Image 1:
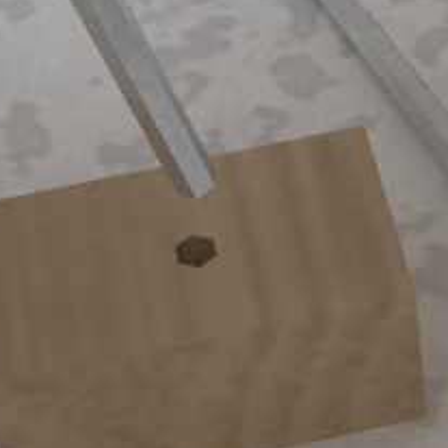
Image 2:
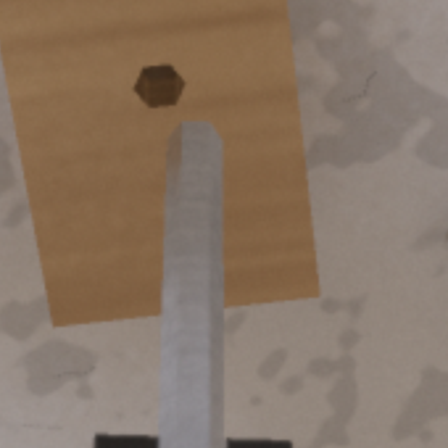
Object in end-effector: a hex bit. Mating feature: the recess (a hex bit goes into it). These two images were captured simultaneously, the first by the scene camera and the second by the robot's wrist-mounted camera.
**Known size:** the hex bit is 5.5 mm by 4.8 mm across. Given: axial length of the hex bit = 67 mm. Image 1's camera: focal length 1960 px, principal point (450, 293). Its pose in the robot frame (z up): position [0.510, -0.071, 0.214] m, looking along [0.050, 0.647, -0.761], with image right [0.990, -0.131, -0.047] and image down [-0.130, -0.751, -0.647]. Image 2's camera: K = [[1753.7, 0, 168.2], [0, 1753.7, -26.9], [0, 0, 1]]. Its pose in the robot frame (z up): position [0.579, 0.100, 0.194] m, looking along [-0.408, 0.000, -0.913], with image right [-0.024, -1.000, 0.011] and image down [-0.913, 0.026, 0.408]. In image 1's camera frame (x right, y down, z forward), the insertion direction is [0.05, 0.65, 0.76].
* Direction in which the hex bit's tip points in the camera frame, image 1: [0.27, 0.63, 0.73]
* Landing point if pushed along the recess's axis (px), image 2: (191, 65)
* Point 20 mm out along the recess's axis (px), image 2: (160, 181)
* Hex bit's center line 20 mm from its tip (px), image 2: (193, 286)
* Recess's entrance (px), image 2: (159, 86)
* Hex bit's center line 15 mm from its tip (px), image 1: (151, 98)
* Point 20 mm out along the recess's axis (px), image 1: (171, 141)
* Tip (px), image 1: (198, 184)
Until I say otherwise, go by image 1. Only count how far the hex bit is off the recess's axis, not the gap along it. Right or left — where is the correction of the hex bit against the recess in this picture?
Left
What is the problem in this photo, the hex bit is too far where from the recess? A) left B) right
B
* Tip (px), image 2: (194, 137)
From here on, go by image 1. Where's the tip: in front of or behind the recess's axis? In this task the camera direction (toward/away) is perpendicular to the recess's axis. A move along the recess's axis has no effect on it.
In front
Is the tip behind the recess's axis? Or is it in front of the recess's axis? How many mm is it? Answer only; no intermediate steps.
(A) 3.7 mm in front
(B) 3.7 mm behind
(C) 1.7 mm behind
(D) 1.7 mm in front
A
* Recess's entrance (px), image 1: (195, 251)
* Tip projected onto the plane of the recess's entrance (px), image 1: (215, 268)
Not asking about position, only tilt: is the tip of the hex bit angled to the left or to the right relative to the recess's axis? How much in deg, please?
13 degrees right
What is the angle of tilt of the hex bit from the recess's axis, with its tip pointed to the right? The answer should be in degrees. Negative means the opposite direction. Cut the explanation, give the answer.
13
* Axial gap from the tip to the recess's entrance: 15.6 mm
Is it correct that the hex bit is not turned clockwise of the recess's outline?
No
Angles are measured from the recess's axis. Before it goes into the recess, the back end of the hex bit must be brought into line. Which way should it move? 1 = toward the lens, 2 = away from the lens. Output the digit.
1
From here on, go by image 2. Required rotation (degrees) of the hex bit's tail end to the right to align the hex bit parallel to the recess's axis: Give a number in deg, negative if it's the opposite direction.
2
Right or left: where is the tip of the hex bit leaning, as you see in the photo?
right
